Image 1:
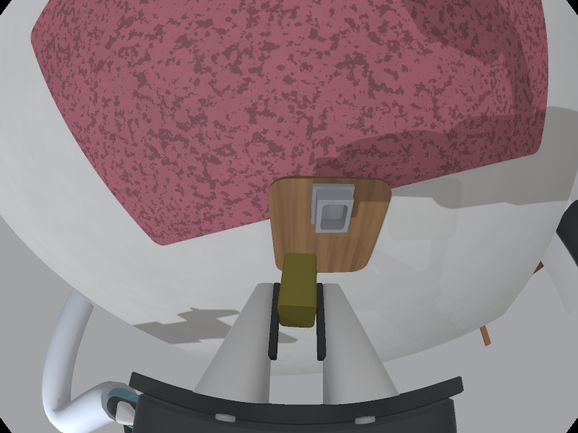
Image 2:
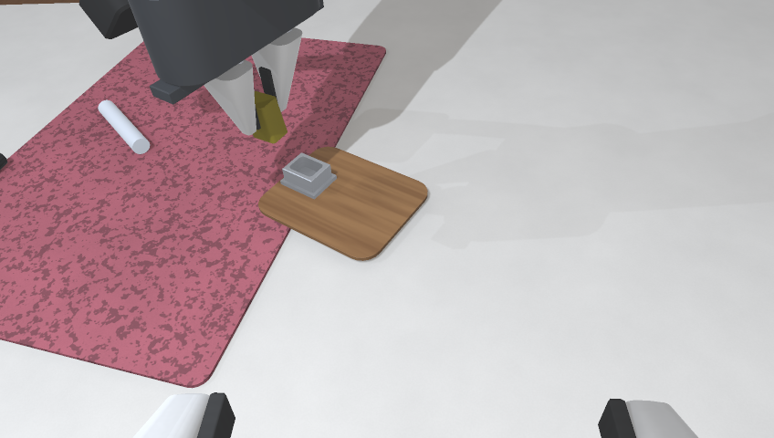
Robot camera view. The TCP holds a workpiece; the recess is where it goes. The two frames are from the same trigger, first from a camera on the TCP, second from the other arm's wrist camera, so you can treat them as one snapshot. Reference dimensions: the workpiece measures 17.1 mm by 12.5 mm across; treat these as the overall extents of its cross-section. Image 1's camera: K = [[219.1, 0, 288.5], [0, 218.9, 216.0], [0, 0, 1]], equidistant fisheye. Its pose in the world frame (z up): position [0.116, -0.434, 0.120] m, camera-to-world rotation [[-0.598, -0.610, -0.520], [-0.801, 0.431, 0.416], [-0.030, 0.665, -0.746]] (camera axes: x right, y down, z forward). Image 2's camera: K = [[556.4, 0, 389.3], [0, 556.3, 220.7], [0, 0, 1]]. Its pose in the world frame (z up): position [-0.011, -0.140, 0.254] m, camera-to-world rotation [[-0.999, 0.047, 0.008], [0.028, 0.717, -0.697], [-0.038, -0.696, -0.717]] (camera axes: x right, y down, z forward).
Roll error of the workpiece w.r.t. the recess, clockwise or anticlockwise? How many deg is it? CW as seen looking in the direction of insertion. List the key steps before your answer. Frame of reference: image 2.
Across its leading end, its midline runs from (263, 141) to (278, 128)
Matched to the recess, that would run from (263, 141) to (278, 128)
So it's rolled about 0°
Answer: 0°
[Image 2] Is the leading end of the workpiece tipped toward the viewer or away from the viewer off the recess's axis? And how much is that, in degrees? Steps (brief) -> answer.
If it were straight, the workpiece would be seen about 55° from end-on
It's seen about 57° from end-on
Its tail end leans 57 - 55 = 2° away from the viewer, so its leading end points toward the viewer
Answer: toward, 2°
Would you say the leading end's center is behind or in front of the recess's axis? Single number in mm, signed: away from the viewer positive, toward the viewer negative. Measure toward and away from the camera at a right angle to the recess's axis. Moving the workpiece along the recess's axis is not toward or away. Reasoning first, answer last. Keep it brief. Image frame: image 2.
Image 2: leading end at (270, 134), recess at (306, 166)
Image 1: leading end at (300, 267), recess at (333, 217)
Let g be the gap along the axis, d the offset away from image 2's camera, and s the offset to the right in image 2
s ≈ -16.2 mm
In image 2 it looks 20.7 mm out along the axis: 0.77 g + 0.63 d + 0.02 s = 20.7
In image 1 it looks 17.3 mm out along the axis: 0.68 g - 0.41 d + 0.61 s = 17.3
Solving: g = 34.6 mm, d = -8.9 mm
Answer: -8.9
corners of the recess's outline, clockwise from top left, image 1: (322, 204), (348, 204), (343, 229), (320, 229)
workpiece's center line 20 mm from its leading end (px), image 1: (297, 310)
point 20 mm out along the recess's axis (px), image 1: (338, 246)
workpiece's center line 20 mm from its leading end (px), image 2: (259, 104)
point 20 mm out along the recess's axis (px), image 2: (301, 140)
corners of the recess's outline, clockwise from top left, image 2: (288, 167), (301, 155), (324, 165), (310, 177)
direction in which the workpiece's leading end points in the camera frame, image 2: [0.15, 0.69, 0.71]
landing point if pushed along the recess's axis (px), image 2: (281, 180)
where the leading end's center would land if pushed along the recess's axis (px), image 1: (299, 211)
